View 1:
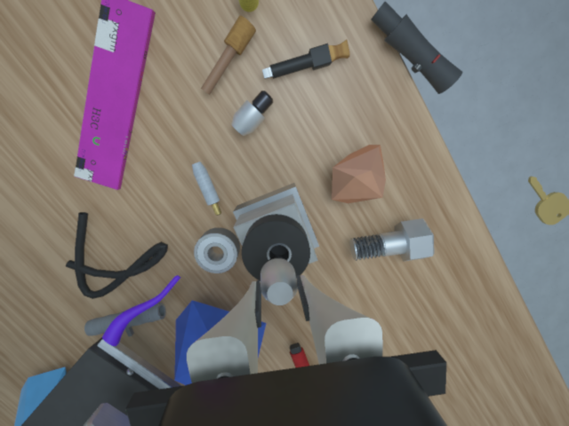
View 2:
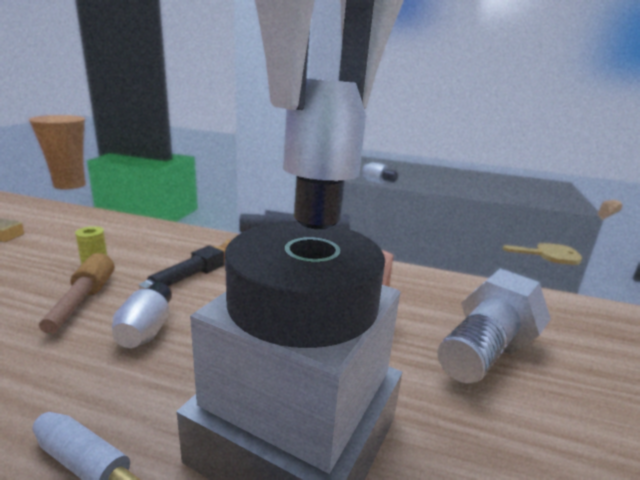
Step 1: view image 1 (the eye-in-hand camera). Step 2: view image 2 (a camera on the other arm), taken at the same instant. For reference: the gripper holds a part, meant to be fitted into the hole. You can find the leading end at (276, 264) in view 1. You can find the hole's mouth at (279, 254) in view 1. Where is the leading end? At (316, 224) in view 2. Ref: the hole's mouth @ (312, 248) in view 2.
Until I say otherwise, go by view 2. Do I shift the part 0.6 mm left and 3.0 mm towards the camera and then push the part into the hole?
Not yet. That move goes the wrong way. Tilt the part's back end 3° towards the camera, pivoting on its leading end. Move the part 0.6 mm left and 3.0 mm away from the camera. Then guide it straight in.
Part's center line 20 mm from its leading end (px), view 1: (278, 279)
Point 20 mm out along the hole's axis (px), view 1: (279, 268)
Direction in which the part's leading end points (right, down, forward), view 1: [-0.07, -0.23, 0.97]
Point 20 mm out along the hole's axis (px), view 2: (316, 178)
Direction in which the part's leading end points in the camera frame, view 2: [-0.09, 0.93, 0.35]
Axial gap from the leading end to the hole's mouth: 8.7 mm
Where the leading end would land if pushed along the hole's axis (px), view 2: (314, 253)
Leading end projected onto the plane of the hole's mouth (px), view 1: (276, 258)
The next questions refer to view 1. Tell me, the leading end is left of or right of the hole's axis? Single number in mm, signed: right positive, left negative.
-1.5
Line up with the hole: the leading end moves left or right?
Right
